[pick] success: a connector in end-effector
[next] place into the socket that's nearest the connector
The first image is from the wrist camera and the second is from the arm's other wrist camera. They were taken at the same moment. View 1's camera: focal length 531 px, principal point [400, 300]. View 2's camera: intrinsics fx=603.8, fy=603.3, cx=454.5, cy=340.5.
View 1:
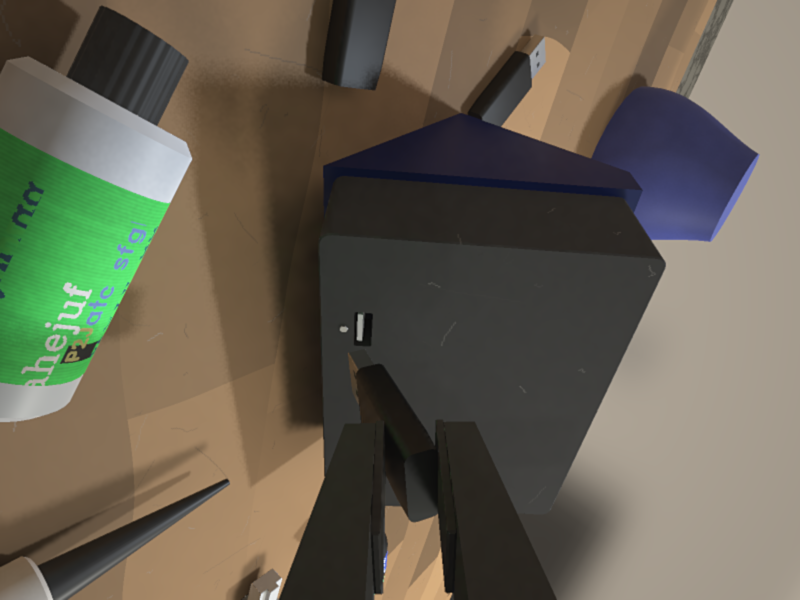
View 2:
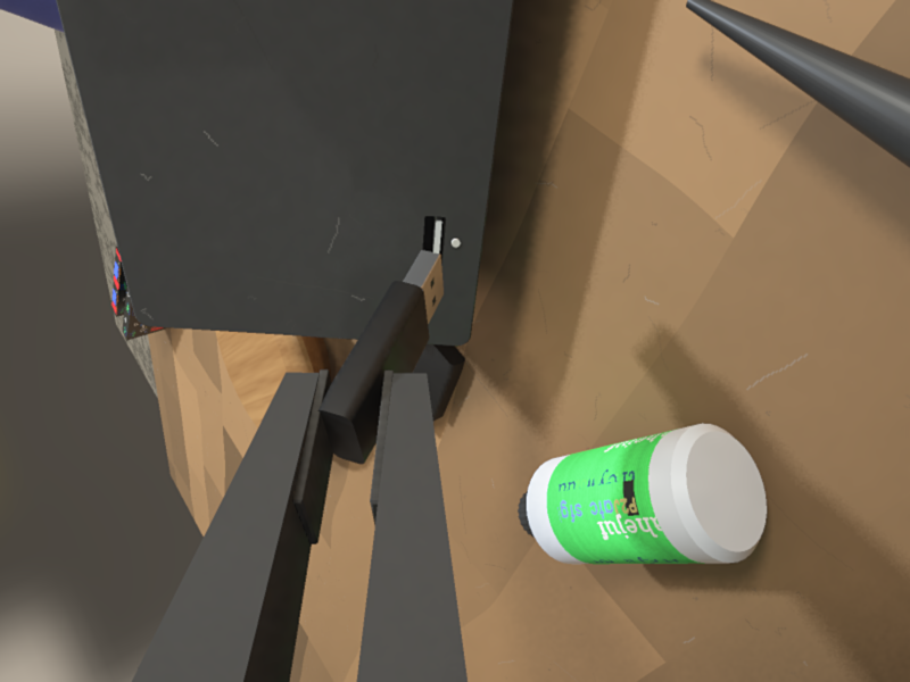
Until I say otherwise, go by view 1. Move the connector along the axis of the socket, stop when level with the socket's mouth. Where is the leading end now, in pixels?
[362, 329]
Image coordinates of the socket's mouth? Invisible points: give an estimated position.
[362, 329]
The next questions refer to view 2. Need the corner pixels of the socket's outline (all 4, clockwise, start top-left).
[424, 215], [446, 217], [442, 265], [421, 263]
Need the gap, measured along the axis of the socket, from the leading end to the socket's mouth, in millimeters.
15.6
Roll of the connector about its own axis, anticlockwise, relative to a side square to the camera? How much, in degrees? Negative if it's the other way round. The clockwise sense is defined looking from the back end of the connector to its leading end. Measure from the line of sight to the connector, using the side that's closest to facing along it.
24
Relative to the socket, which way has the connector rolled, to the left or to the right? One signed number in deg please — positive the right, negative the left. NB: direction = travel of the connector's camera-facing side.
-5
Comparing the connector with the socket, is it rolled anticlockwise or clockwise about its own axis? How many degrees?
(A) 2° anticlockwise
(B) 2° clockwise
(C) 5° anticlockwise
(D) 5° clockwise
C
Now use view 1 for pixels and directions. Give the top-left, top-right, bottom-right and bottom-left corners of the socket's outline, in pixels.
[354, 311], [373, 313], [371, 346], [353, 345]
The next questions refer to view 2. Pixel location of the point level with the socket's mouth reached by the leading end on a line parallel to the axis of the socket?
[433, 240]
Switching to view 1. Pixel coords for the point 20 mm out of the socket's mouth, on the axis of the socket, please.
[357, 384]
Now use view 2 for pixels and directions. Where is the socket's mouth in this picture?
[433, 240]
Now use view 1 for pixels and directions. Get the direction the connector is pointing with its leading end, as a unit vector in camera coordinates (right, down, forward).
[-0.34, -0.36, 0.87]
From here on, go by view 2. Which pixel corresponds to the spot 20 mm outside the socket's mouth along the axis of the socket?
[432, 282]
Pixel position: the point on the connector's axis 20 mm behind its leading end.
[396, 338]
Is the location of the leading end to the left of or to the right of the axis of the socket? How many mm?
0.0 mm
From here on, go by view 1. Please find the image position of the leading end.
[358, 370]
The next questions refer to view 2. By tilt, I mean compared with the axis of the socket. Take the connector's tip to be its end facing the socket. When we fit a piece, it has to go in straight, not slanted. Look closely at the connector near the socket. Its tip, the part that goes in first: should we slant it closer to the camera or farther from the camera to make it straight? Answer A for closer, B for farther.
B
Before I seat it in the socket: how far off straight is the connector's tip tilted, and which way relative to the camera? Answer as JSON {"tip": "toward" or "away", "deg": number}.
{"tip": "toward", "deg": 17}
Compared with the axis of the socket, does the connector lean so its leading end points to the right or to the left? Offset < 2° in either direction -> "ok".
right
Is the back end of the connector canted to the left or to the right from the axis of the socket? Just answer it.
left
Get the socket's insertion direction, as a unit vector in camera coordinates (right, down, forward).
[-0.02, -0.57, 0.82]
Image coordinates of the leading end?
[433, 272]
